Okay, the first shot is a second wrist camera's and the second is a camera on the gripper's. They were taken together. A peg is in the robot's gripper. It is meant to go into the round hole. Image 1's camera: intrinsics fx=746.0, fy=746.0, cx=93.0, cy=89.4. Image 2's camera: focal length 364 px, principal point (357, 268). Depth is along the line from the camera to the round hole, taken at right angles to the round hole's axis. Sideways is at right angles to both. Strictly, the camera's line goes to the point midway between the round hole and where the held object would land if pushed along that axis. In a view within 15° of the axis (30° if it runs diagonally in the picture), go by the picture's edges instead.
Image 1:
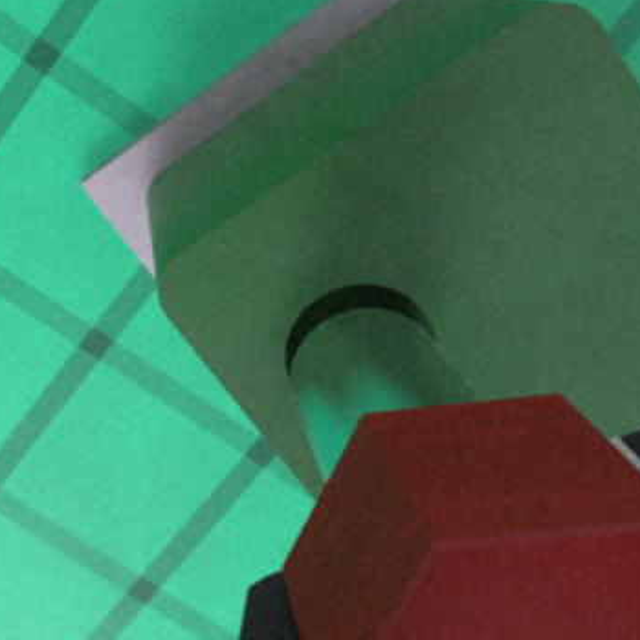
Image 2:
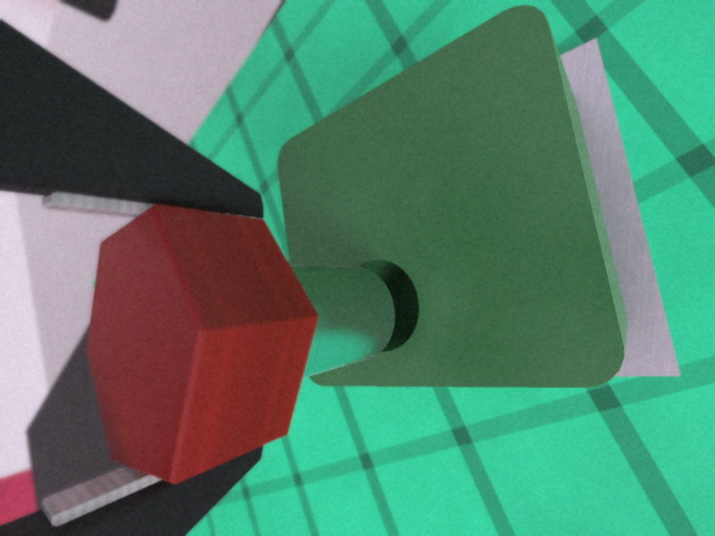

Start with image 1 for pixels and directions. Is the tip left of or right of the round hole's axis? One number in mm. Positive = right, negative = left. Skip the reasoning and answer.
-1
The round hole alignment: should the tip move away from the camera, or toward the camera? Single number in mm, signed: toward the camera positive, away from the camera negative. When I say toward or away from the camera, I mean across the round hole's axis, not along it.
-1
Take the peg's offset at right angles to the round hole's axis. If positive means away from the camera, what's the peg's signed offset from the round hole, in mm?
-1 mm
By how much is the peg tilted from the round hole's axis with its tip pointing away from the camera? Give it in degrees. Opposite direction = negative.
1
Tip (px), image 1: (365, 379)
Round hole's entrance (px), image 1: (360, 354)
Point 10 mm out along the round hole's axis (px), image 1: (383, 392)
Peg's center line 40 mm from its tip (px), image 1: (509, 618)
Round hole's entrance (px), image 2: (377, 305)
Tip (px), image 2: (356, 312)
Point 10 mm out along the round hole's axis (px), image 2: (353, 308)
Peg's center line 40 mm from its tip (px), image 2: (194, 334)
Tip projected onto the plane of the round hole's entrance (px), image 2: (374, 310)
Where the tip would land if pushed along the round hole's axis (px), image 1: (349, 350)
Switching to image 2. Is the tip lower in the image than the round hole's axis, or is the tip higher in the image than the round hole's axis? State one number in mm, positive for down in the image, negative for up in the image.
1
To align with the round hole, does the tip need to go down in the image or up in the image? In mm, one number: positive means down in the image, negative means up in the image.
-1
